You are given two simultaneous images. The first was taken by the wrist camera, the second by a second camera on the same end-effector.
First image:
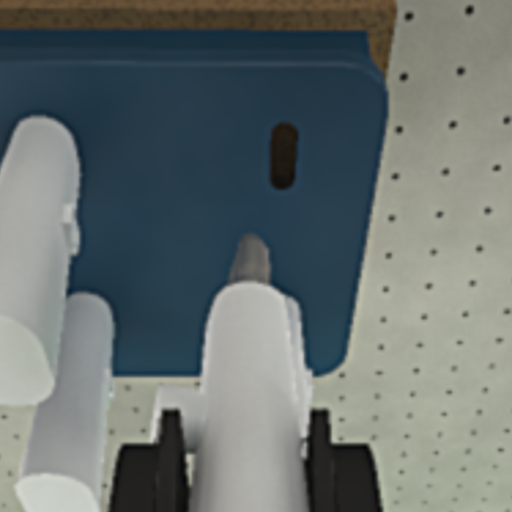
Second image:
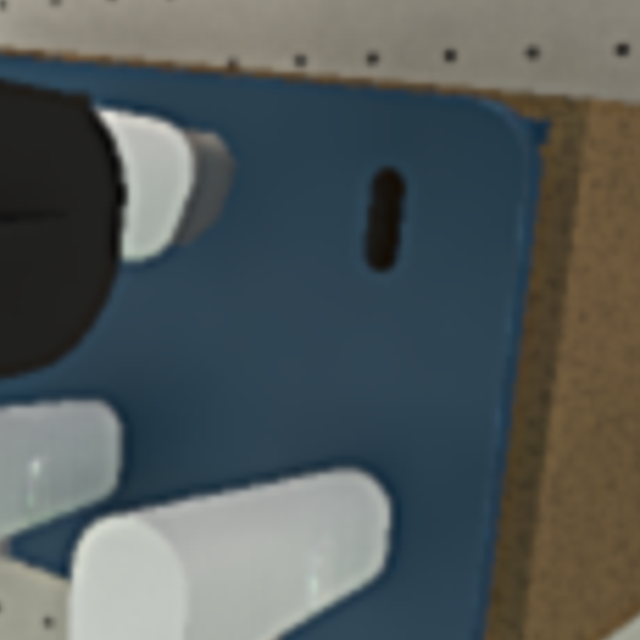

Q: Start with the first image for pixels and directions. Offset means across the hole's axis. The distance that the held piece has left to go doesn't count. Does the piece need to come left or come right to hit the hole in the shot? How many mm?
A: Right, 6 mm

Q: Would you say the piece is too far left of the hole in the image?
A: Yes

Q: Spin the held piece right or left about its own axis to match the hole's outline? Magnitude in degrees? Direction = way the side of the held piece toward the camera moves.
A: left, 15°

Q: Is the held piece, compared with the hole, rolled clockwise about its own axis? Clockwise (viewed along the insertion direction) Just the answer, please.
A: yes

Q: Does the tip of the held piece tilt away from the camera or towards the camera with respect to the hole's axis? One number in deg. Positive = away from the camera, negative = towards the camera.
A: 1

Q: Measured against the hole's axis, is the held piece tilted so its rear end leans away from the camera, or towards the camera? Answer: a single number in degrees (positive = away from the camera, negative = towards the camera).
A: -1

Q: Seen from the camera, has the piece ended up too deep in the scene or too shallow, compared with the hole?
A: Too shallow

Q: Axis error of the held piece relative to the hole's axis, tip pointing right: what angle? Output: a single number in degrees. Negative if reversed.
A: -1

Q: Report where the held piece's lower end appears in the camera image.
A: (245, 255)

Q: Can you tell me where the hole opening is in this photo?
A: (283, 157)

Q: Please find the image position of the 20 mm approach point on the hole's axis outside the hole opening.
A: (285, 235)

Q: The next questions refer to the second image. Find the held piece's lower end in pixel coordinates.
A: (216, 190)

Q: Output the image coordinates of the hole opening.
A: (384, 219)

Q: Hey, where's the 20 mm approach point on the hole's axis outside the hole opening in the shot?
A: (302, 224)

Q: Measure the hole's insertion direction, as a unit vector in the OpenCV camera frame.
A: [0.63, -0.02, 0.78]

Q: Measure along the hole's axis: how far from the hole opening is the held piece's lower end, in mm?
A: 28 mm

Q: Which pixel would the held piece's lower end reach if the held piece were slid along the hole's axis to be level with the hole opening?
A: (341, 187)

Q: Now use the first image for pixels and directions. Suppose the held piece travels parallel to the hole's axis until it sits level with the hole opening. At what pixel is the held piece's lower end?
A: (247, 140)
